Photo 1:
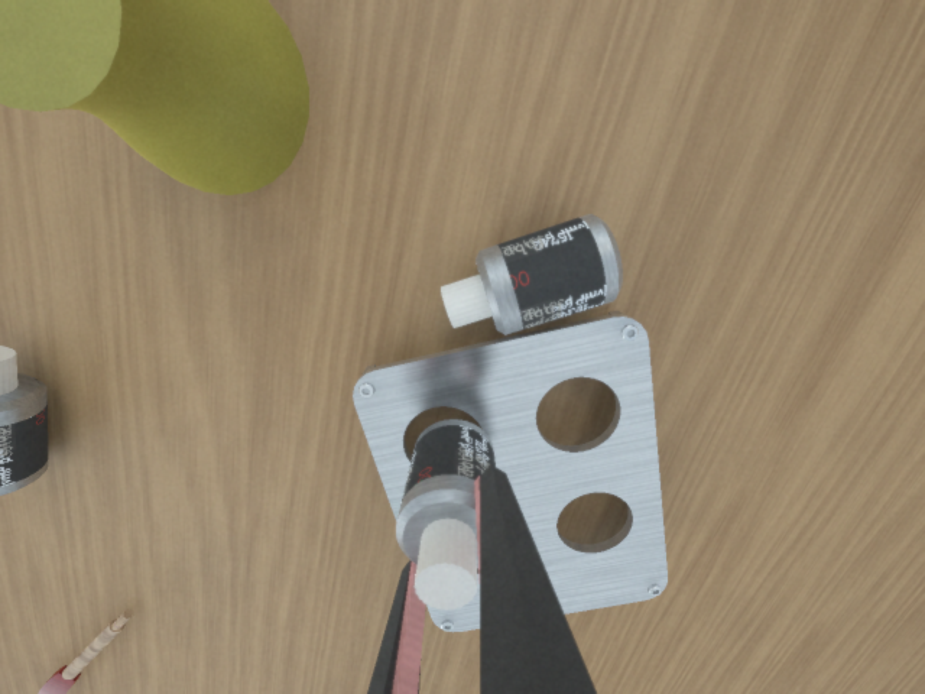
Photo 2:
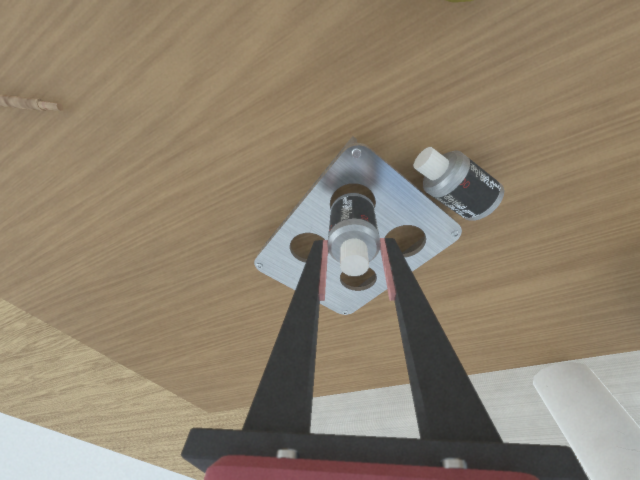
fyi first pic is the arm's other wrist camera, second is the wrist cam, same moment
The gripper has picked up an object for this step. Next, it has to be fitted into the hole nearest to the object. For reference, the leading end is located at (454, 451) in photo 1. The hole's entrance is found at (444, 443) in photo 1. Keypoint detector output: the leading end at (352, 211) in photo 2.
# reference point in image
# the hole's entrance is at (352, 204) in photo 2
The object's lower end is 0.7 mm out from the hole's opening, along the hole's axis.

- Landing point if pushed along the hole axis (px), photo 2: (352, 210)
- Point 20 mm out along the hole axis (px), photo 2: (353, 223)
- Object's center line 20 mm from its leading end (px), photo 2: (353, 230)
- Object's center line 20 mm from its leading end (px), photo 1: (451, 493)
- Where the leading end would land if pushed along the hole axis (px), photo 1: (454, 450)
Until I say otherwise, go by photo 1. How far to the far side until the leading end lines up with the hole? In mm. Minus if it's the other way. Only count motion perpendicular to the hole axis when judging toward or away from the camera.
-2
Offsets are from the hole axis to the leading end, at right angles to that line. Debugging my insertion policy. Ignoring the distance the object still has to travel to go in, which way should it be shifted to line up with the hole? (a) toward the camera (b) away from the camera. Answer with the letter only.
a
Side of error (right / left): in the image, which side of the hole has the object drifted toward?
Right
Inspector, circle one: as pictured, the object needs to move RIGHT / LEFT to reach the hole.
Left
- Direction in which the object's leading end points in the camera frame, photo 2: [0.08, -0.60, 0.80]
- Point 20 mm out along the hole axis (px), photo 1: (440, 484)
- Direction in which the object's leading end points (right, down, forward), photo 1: [0.02, -0.32, 0.95]
